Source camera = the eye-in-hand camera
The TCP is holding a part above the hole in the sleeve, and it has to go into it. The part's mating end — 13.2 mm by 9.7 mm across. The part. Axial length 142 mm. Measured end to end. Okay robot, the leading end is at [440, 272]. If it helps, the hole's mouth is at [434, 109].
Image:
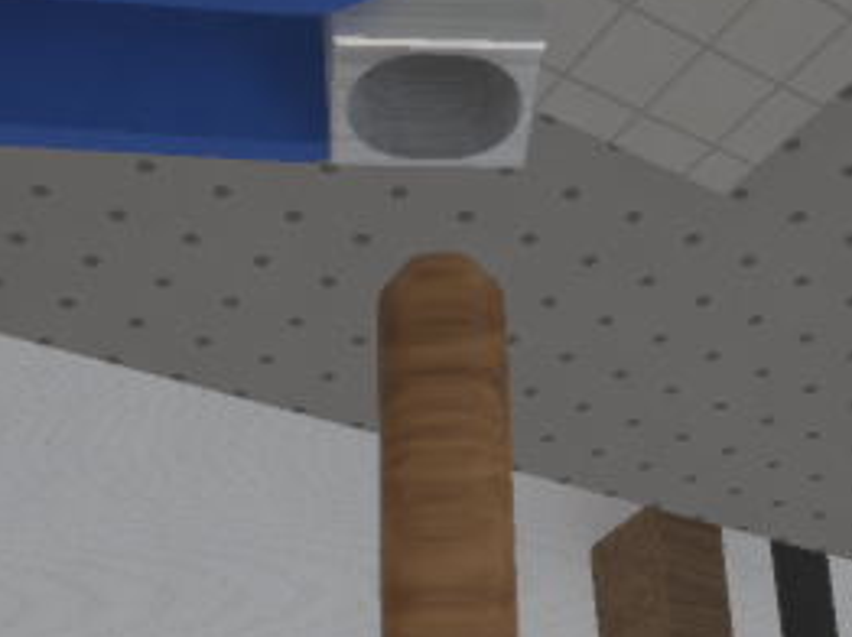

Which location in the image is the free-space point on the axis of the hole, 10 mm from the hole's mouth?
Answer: [440, 197]
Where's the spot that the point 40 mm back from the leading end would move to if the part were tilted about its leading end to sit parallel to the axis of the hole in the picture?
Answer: [466, 630]
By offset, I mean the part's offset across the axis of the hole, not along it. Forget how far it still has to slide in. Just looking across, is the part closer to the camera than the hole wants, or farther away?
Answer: farther away
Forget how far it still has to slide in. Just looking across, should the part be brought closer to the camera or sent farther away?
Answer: closer
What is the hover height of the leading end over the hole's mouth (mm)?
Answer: 10 mm
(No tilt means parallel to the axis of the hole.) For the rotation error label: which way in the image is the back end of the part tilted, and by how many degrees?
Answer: Left, 2°
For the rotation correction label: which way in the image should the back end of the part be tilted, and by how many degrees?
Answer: Right, 2°
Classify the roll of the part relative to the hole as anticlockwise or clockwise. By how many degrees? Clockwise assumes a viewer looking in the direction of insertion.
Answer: anticlockwise, 7 deg
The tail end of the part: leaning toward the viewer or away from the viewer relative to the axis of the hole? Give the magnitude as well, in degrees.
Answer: toward, 5 deg
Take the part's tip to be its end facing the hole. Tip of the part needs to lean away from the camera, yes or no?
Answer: No
